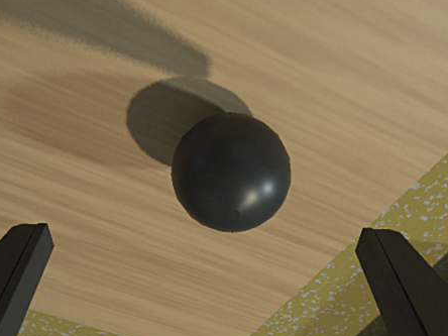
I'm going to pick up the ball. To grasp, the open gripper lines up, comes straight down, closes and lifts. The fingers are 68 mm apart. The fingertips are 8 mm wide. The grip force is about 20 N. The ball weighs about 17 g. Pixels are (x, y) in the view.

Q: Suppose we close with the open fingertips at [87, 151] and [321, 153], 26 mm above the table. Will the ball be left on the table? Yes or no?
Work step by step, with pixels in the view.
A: Way in: clear.
The fingers overlap it by 10 mm from their tips.
They meet a corner or a slope.
That's too steep for friction to hold.
Answer: Yes
